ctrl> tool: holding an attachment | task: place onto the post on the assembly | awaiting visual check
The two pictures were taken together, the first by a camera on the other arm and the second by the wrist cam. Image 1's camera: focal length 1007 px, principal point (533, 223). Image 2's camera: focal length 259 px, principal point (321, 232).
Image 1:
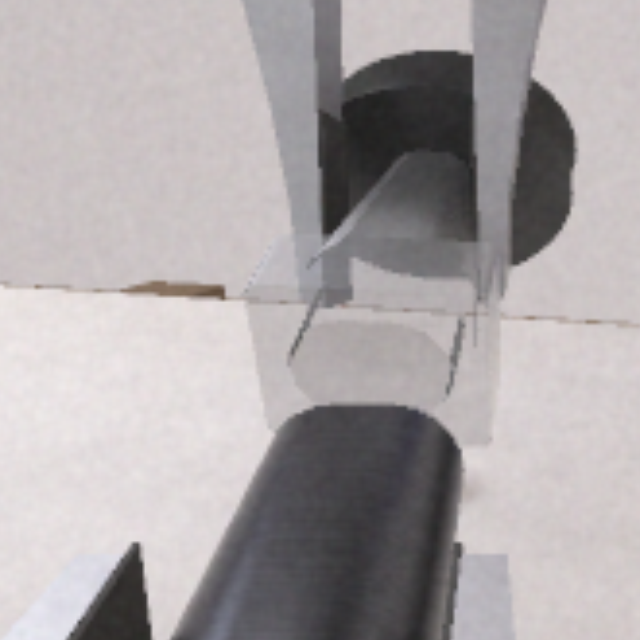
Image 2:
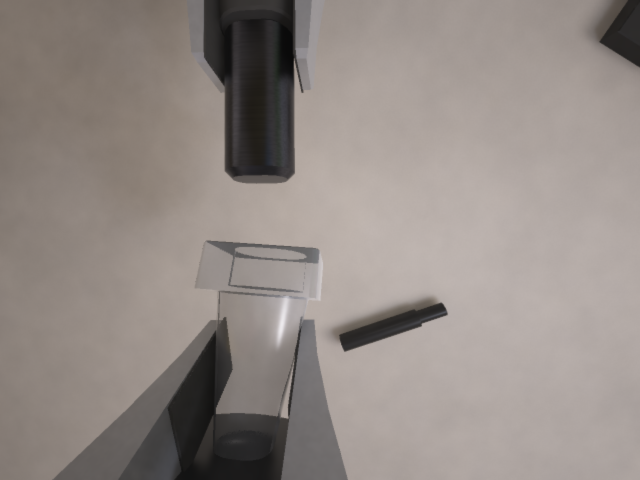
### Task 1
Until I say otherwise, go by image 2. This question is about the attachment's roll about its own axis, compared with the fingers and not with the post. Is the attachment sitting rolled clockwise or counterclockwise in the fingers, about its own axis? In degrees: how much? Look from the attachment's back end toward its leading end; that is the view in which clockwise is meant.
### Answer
2 deg counterclockwise
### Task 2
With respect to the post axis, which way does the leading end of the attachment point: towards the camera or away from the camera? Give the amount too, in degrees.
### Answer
13 deg away
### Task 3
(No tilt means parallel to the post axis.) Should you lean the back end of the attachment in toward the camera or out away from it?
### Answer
away
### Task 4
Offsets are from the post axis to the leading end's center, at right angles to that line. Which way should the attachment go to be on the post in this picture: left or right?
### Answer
left
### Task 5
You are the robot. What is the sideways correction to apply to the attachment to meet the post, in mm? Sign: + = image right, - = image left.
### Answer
-2.8 mm
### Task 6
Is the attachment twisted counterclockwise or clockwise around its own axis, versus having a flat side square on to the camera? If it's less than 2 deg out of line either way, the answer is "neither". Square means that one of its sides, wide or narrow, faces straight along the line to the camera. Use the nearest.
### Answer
counterclockwise
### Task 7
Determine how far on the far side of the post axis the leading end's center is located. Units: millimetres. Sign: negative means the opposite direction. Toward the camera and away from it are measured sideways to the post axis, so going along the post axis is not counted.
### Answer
-0.9
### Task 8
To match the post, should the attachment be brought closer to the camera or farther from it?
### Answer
Farther
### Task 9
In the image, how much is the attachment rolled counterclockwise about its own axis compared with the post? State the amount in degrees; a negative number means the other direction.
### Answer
+1
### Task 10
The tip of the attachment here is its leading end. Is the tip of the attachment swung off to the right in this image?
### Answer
Yes.
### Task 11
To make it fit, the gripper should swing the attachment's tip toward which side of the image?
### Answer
Left
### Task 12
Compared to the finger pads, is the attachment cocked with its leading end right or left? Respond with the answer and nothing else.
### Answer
right
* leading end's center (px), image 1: (371, 370)
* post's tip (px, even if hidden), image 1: (368, 460)
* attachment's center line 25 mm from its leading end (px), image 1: (409, 257)
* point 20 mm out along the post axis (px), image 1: (394, 375)
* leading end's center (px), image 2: (271, 253)
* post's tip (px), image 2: (260, 179)
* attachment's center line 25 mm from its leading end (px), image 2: (257, 350)
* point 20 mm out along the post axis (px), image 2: (260, 250)
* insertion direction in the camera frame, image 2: [-0.01, -1.00, 0.03]
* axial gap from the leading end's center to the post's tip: 20.9 mm
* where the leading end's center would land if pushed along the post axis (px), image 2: (270, 179)
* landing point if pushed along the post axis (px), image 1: (338, 458)
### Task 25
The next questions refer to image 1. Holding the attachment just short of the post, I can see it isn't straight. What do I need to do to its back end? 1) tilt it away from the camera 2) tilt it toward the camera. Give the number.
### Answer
1
